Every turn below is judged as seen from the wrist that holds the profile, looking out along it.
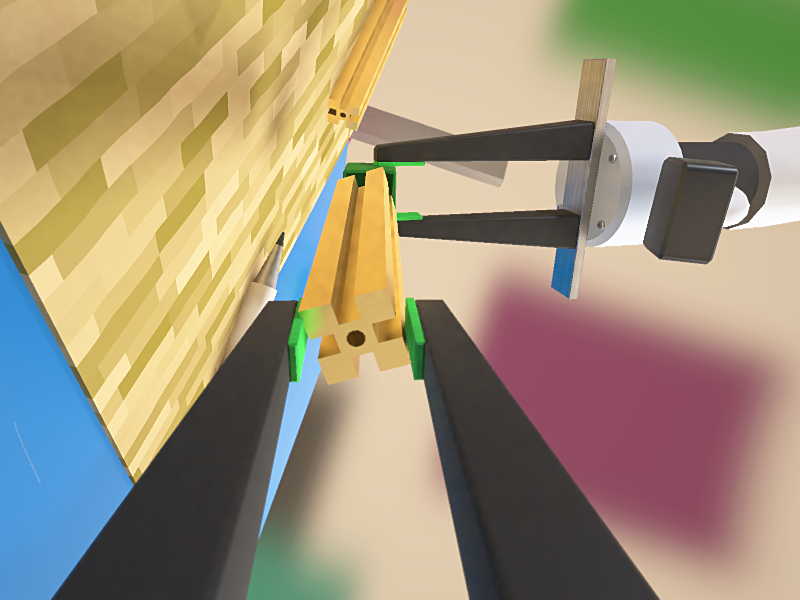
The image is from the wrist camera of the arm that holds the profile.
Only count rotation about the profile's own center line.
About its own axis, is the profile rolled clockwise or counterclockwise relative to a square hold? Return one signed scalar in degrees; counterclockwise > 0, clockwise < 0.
17
